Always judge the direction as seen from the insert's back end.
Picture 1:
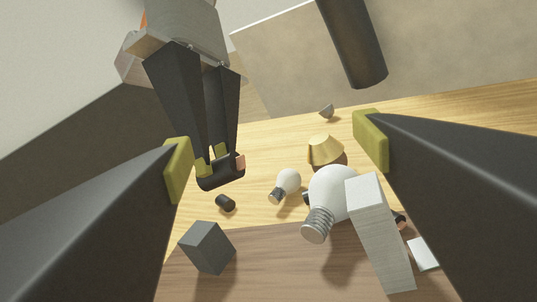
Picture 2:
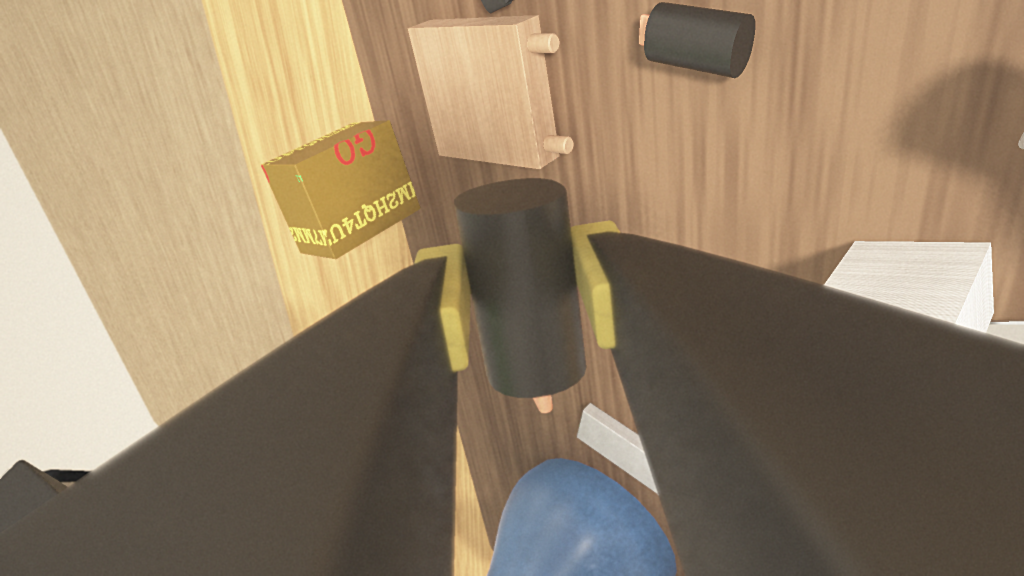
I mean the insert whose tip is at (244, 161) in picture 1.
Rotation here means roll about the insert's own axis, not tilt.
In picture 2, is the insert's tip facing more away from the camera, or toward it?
Away
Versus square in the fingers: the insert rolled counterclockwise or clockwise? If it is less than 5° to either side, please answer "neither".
Counterclockwise
